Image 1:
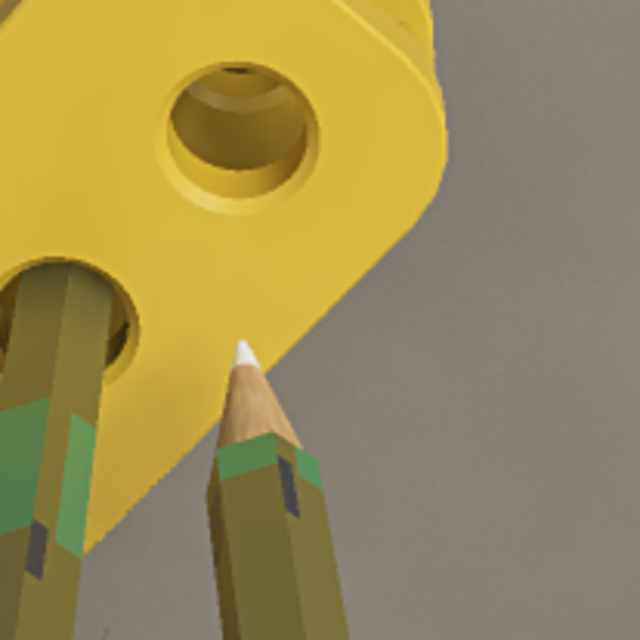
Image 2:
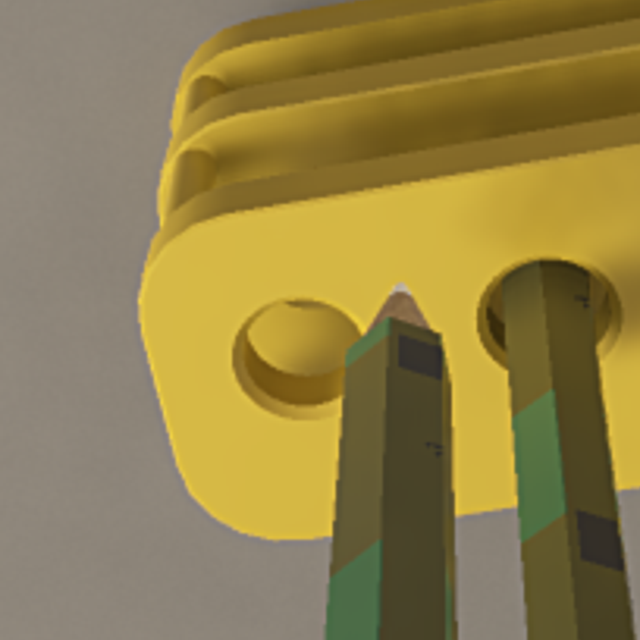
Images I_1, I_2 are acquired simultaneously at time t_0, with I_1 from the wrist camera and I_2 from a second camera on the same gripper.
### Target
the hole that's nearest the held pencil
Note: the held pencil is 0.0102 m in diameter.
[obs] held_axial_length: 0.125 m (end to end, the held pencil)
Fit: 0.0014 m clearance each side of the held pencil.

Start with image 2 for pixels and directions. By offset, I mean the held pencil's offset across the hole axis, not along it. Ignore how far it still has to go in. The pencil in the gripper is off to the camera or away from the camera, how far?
To the camera, 13.7 mm.

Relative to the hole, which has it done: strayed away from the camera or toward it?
toward

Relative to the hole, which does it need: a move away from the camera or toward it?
away

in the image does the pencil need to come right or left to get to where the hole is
left

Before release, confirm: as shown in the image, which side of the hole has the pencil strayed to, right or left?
Right

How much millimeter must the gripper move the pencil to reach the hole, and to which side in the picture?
9.6 mm to the left

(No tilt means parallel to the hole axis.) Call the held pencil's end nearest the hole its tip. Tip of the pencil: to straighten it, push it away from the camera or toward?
Toward

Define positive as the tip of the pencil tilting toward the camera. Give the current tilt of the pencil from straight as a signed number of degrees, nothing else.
-8
